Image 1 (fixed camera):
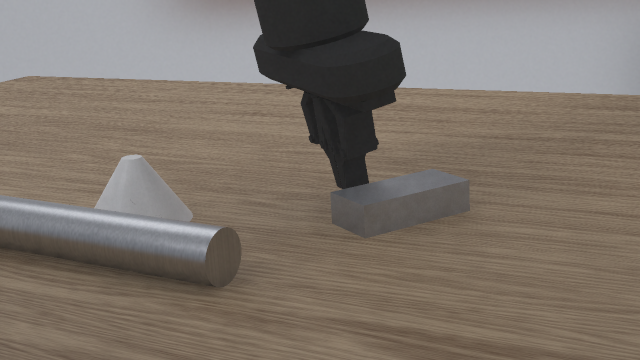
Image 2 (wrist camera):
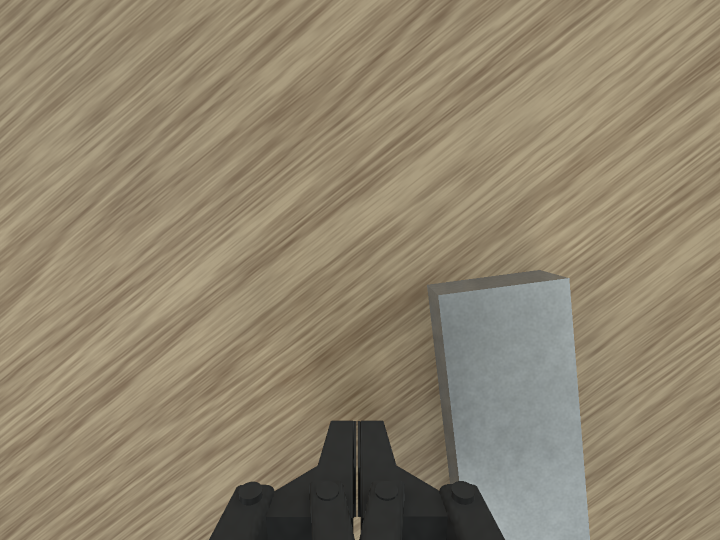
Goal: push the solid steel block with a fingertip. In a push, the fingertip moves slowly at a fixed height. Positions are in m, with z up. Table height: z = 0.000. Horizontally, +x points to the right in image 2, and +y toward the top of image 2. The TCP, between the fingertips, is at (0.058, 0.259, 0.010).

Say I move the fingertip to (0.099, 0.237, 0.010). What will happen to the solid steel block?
It slides, and turns counterclockwise by about 30° (seen from above).

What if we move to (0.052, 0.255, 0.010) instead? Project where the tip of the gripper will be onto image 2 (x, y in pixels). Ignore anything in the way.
(334, 457)
